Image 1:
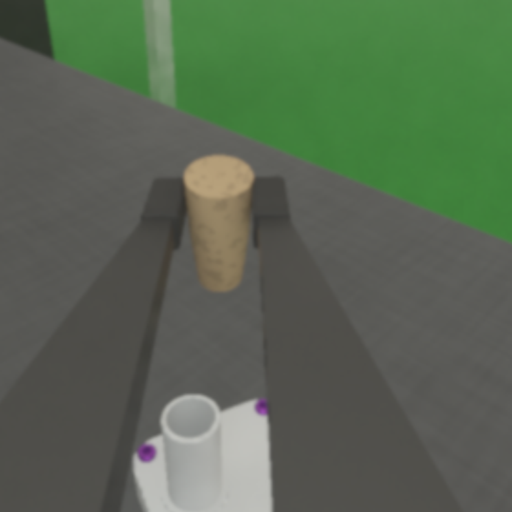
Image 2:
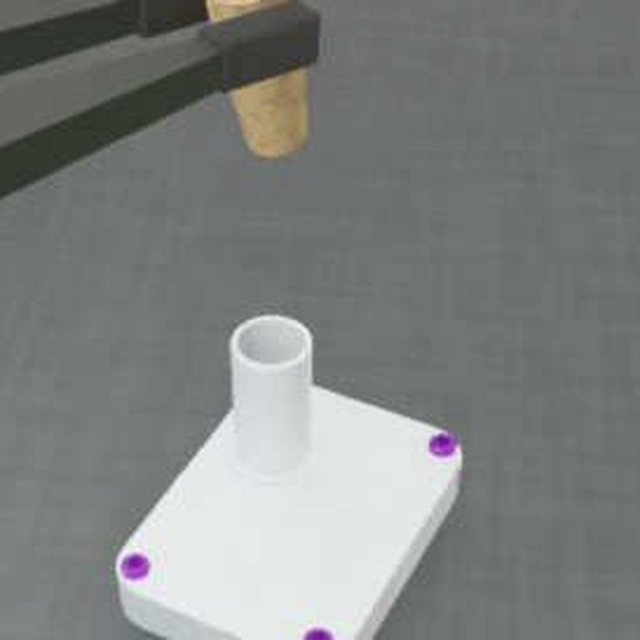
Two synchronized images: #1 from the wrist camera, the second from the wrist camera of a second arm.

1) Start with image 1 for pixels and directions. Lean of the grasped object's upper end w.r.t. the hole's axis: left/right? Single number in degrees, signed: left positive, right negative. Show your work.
Tip at (220, 275)
20 mm back along its center line: (219, 212)
If it were straight, that would be at (218, 201)
The difference has a component of 0.0 px right
At about 4.6 px/mm, that's 0.0 / 4.6 = 0.0 mm
Its upper end leans asin(0.0 / 20) = 0° that way
Answer: 0

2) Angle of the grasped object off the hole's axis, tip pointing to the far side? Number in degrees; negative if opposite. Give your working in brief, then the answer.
If it were straight, the grasped object would be seen about 53° from end-on
It's seen about 42° from end-on
Its upper end leans 53 - 42 = 11° to the near side, so its tip points to the far side
Answer: 11

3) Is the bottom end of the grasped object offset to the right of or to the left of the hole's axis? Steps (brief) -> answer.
Tip at (220, 275), hole at (190, 417)
Gap along the axis ≈ 54.1 mm
Pushed straight in, it lands at (224, 431)
Its miss has a component of 32.5 px right
Scale that way ≈ 3.57 px/mm
Offset = 32.5 / 3.57 = 9.1 mm
Answer: Right

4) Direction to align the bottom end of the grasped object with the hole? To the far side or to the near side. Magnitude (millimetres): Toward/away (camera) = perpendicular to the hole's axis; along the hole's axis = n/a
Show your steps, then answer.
Image 1: tip at (220, 275), hole at (190, 417)
Image 2: tip at (277, 135), hole at (271, 341)
Let g be the gap along the axis, d the offset away from image 1's camera, and s the offset to the right in image 1
s ≈ 9.1 mm
In image 1 it looks 30.6 mm out along the axis: 0.65 g + 0.76 d - 0.03 s = 30.6
In image 2 it looks 1.5 mm across the axis (right is positive): 0.75 d + 0.66 s = 1.5
Solving: g = 54.5 mm, d = -6.0 mm
Answer: Far side, 6.0 mm
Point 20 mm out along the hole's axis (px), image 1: (187, 365)
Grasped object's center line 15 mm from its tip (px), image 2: (263, 59)
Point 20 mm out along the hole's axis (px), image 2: (270, 261)
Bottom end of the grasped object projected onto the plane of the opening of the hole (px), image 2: (279, 376)
